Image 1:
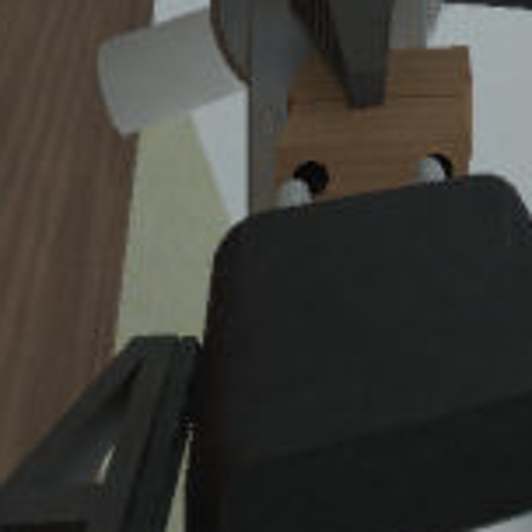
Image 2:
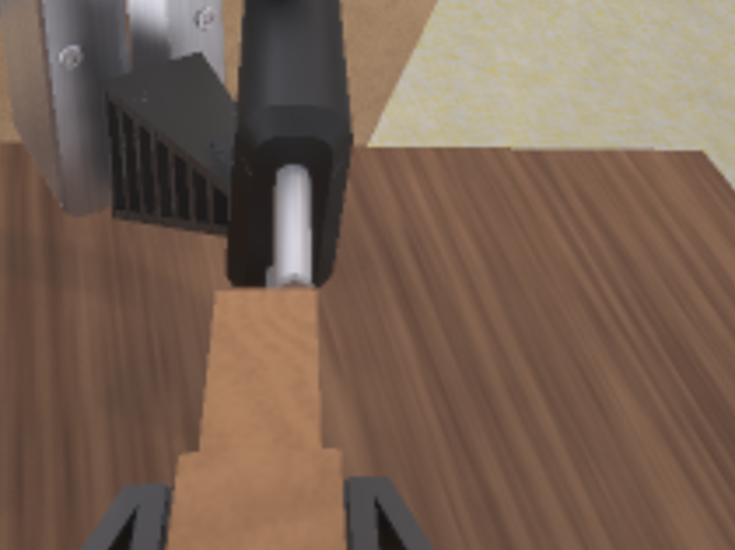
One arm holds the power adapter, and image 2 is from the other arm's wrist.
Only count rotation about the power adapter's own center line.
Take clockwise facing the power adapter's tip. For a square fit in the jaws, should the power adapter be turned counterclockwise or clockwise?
counterclockwise
